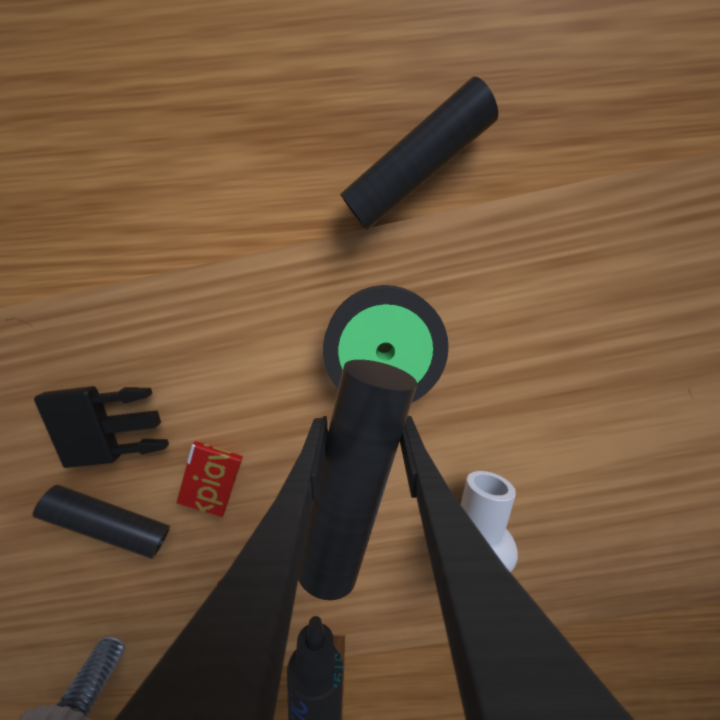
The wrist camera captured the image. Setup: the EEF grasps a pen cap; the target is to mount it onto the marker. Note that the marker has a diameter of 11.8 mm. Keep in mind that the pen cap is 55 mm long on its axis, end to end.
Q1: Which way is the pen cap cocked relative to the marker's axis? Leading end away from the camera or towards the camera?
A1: Away
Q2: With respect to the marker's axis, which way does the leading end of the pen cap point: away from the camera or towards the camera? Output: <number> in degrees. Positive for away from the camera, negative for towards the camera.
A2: 2
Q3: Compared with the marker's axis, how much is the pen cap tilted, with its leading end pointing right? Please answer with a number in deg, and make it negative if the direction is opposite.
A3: -11
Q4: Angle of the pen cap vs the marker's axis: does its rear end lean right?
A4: Yes
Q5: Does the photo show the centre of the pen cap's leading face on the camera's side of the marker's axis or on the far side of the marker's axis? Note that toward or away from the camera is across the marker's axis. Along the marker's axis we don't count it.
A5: Camera's side
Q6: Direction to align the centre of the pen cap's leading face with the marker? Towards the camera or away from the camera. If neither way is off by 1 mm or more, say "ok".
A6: Away
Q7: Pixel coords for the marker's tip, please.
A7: (315, 621)
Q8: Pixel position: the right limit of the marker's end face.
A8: (321, 621)
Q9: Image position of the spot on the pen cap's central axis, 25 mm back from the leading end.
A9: (348, 492)
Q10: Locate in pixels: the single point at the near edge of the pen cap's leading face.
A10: (326, 601)
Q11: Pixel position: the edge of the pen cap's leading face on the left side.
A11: (296, 569)
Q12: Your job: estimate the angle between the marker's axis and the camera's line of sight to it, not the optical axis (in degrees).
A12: 37
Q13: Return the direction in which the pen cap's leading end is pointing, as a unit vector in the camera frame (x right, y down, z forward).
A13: [-0.23, 0.92, 0.31]
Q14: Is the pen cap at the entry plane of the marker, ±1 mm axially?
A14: No
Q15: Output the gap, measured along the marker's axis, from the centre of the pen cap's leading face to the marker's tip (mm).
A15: 23
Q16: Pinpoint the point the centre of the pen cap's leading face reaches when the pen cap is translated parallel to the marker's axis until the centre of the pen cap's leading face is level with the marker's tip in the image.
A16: (325, 637)
